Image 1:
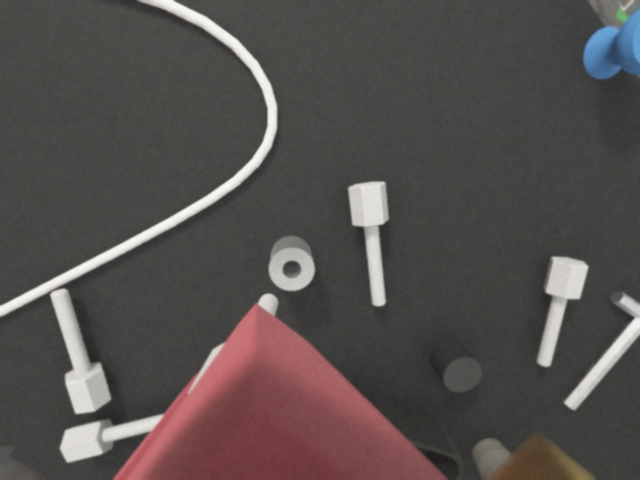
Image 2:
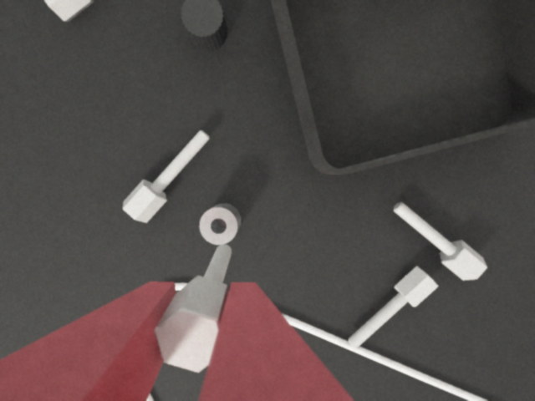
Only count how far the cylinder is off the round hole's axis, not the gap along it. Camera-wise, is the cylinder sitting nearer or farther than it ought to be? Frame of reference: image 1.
farther

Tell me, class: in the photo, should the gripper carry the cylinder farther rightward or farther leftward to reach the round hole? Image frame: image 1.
It should carry it farther rightward.

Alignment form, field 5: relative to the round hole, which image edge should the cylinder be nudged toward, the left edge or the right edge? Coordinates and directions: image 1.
Right edge
